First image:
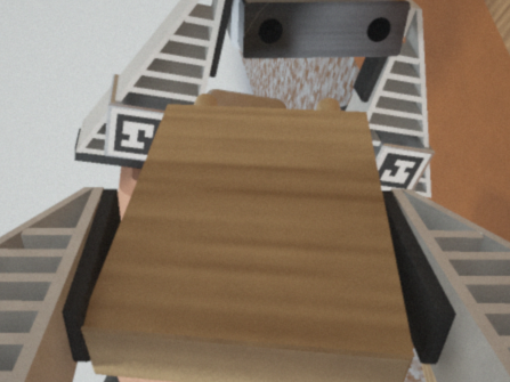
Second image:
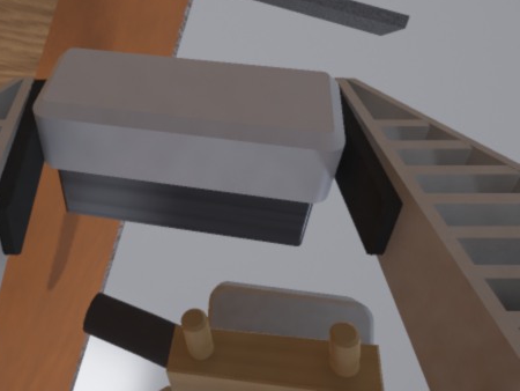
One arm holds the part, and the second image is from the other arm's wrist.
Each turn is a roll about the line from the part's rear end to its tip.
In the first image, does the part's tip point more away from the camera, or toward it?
away
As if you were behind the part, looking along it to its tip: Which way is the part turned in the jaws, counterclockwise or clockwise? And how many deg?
counterclockwise, 2°
